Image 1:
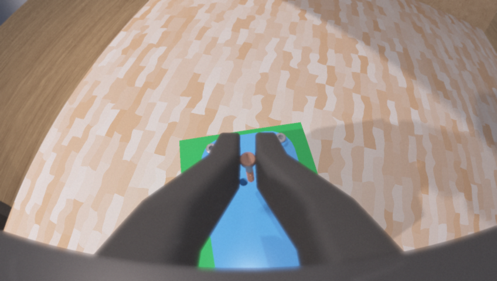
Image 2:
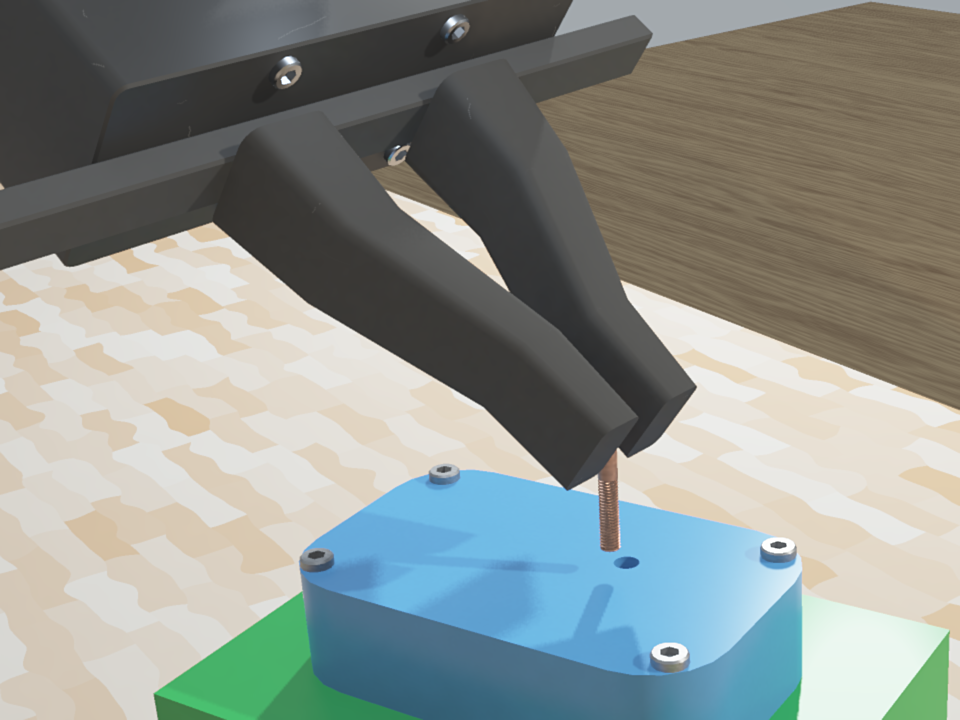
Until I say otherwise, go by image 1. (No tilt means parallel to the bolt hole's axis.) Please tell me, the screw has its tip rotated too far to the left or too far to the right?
Too far to the right.
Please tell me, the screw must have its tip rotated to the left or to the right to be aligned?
To the left.
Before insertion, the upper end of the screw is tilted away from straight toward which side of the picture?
Left
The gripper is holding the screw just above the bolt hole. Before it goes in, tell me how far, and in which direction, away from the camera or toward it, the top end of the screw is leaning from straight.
2 degrees, toward the camera
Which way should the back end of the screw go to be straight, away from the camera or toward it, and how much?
Away from the camera, 2 degrees.
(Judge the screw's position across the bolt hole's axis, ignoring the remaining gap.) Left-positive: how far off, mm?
-3.2 mm
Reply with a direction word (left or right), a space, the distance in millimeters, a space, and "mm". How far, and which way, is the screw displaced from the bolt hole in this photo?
right 3.2 mm
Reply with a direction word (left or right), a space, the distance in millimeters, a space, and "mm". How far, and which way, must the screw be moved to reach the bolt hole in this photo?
left 3.2 mm
